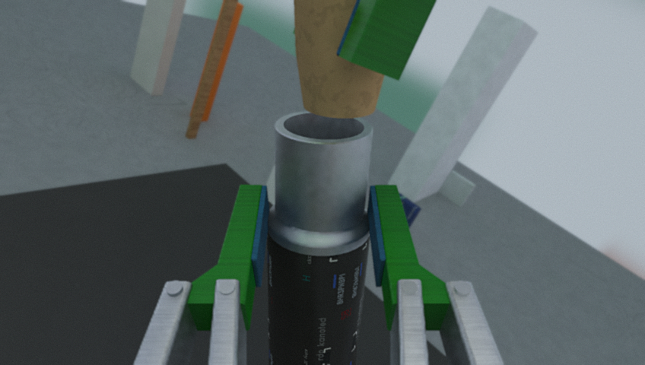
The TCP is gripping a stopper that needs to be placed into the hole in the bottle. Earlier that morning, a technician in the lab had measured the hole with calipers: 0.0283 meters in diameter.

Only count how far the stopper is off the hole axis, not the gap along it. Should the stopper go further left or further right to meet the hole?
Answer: left
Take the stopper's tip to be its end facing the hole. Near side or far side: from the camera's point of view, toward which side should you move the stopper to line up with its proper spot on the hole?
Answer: Far side
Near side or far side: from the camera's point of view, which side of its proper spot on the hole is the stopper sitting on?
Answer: Near side
